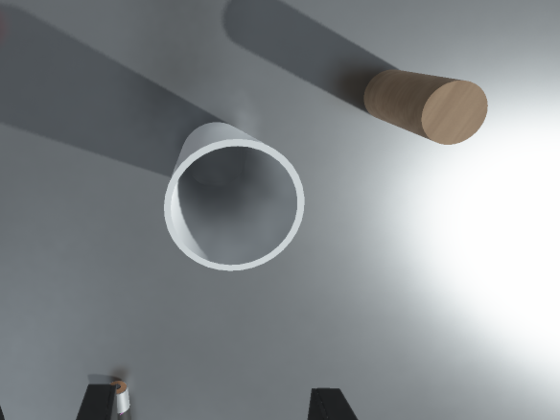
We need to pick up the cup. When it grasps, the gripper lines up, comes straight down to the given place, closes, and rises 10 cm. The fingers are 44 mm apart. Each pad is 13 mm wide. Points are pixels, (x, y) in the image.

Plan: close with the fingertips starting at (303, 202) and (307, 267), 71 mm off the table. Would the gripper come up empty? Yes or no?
Yes
